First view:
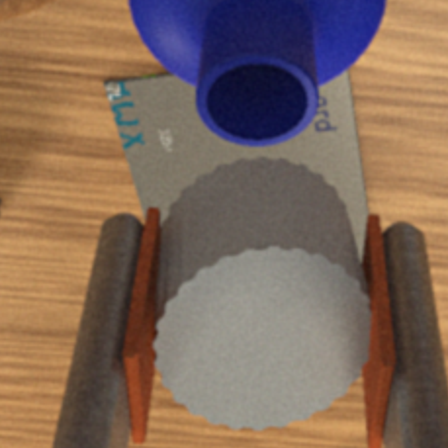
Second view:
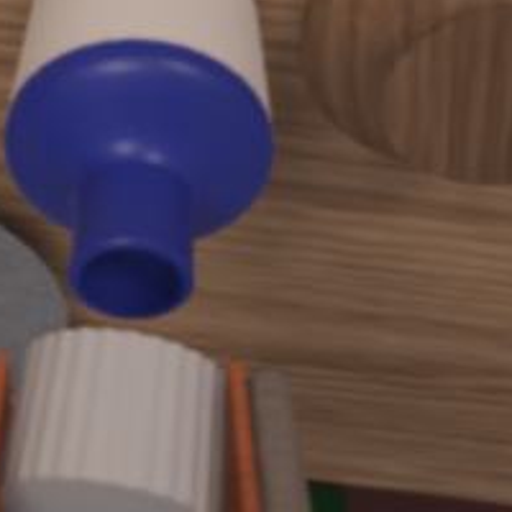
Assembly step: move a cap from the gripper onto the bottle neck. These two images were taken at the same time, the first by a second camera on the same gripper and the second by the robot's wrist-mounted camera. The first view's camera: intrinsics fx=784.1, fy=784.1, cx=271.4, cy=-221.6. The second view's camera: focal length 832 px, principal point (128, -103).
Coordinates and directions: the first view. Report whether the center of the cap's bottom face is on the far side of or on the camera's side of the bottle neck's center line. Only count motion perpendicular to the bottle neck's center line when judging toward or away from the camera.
far side

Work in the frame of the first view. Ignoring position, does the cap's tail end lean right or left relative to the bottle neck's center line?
right

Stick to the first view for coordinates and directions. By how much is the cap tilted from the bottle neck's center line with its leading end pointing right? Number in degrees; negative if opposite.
-5

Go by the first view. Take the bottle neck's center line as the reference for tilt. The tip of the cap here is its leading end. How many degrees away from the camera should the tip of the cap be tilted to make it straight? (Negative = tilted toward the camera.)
-10°

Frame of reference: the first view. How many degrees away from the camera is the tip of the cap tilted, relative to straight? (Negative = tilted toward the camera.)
10°

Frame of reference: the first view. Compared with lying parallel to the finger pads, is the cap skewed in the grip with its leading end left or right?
left
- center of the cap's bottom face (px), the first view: (255, 240)
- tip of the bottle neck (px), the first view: (257, 102)
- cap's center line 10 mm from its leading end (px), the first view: (262, 307)
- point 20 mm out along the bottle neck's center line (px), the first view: (256, 227)
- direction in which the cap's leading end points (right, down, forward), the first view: [-0.10, -0.22, 0.97]
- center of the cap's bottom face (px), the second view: (125, 374)
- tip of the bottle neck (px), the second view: (130, 283)
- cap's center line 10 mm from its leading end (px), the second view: (113, 470)
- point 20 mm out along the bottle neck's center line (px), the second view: (123, 431)
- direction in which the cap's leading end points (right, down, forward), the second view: [0.13, -0.64, 0.75]
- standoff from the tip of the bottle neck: 16.8 mm
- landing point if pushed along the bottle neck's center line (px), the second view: (131, 253)
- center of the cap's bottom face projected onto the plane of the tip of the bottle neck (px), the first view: (256, 135)
